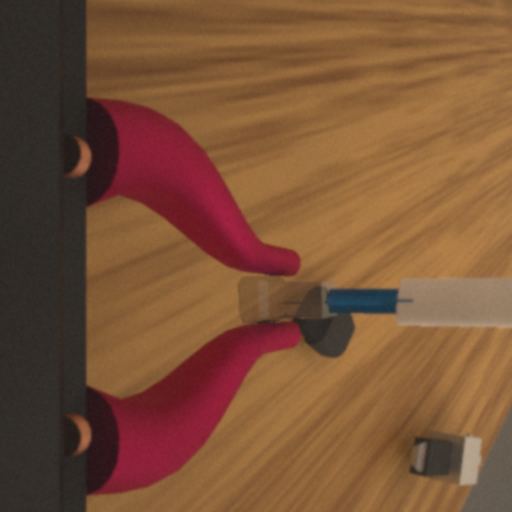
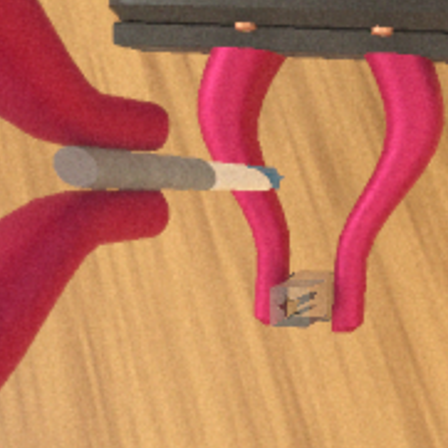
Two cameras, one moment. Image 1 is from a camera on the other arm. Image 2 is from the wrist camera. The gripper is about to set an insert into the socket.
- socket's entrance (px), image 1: (329, 298)
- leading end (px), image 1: (330, 301)
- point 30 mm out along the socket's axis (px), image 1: (441, 298)
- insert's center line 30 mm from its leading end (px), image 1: (488, 301)
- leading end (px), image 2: (274, 178)
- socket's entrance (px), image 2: (289, 307)
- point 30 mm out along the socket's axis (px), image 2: (240, 330)
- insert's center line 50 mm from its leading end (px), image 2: (168, 172)
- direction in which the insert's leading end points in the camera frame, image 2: [0.20, 0.03, 0.98]
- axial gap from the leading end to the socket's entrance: 14 mm
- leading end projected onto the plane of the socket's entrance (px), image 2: (295, 178)
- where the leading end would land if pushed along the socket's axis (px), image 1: (264, 301)
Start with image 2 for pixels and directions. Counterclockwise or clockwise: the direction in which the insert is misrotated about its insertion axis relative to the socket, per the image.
clockwise
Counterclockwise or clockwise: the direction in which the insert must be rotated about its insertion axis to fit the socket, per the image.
counterclockwise
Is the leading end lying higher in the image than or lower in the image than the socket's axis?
higher
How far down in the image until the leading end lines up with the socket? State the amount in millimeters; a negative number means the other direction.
+29
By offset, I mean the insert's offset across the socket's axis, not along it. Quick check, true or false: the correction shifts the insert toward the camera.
False
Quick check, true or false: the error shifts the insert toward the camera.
True
